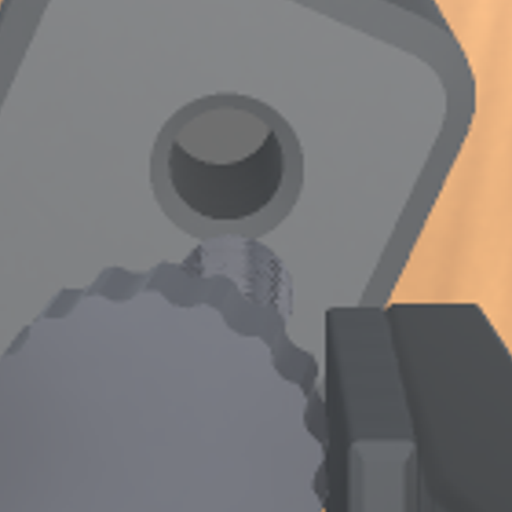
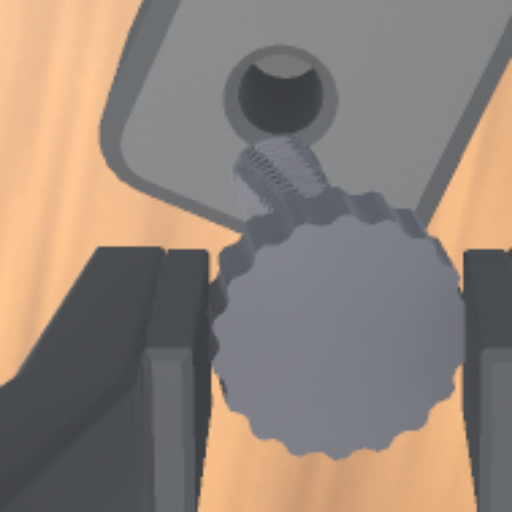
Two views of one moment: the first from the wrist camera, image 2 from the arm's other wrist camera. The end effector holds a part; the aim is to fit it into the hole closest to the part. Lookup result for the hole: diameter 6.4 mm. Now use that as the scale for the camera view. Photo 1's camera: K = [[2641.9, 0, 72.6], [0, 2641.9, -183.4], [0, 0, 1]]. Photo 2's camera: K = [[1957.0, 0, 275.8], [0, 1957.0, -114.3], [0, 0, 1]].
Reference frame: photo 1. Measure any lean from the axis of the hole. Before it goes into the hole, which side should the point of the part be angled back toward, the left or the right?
It should be angled back toward the left.

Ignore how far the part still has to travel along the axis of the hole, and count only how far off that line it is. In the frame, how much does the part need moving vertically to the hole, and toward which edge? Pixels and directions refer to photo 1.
1.5 mm, toward the top edge
